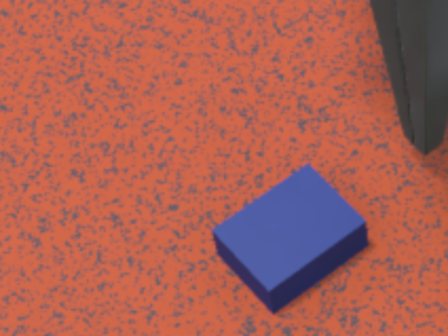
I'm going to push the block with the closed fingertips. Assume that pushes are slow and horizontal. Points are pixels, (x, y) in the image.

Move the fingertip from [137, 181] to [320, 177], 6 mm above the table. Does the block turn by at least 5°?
Yes
